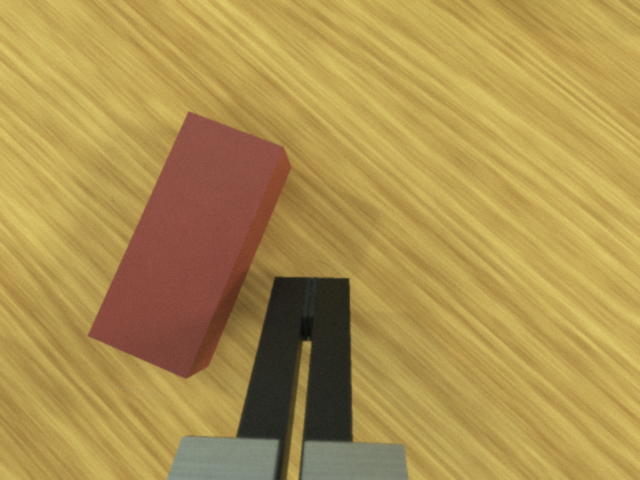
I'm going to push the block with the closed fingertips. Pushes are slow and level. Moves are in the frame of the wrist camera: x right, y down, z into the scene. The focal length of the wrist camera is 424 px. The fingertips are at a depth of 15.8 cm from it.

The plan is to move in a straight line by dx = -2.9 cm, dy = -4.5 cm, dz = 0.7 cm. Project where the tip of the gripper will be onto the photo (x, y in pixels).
(237, 171)

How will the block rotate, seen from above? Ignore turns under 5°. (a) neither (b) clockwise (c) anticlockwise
c
